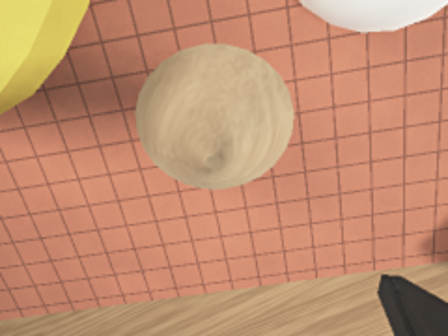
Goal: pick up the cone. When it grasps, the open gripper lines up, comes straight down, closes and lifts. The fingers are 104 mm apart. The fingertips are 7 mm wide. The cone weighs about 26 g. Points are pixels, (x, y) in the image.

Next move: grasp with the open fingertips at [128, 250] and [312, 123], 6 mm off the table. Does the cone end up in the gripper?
No
